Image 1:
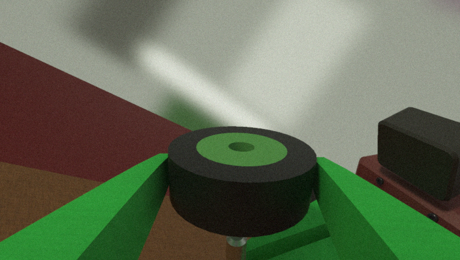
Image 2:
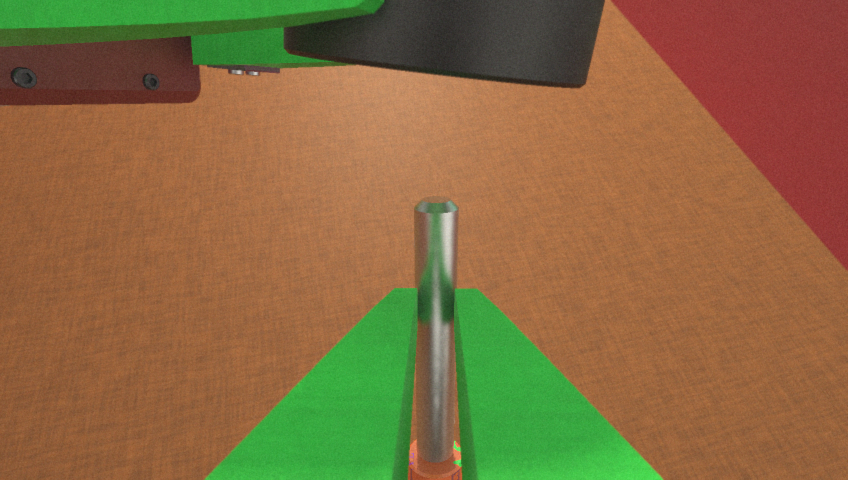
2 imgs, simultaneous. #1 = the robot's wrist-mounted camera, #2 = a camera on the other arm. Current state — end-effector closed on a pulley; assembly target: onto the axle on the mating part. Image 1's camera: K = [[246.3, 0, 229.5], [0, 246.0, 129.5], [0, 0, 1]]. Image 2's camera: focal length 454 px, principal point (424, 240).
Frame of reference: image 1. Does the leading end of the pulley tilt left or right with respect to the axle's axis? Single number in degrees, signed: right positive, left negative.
0
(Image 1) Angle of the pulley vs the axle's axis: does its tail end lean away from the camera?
yes
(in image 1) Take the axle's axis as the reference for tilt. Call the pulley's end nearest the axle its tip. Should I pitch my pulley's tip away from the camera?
Yes.
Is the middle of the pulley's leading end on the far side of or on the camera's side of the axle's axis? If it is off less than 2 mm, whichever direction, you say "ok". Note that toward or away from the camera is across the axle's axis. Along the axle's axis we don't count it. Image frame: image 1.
ok
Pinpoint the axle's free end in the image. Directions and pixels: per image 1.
(236, 235)
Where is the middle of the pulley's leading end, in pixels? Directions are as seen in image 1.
(239, 190)
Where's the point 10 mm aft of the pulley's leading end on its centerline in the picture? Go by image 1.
(240, 169)
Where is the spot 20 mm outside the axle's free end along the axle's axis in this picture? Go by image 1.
(238, 201)
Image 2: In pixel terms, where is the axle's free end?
(436, 199)
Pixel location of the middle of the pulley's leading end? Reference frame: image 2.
(435, 69)
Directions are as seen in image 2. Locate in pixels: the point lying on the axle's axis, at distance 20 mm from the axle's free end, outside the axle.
(436, 102)
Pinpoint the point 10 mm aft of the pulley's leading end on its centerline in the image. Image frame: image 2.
(441, 13)
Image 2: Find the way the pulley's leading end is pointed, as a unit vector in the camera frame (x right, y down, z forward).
[-0.11, 0.92, 0.38]
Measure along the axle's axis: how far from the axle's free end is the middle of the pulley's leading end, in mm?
26.2 mm
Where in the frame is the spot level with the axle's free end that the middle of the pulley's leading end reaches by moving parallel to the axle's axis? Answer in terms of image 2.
(434, 199)
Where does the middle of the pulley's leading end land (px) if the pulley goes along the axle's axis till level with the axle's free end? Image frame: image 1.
(236, 235)
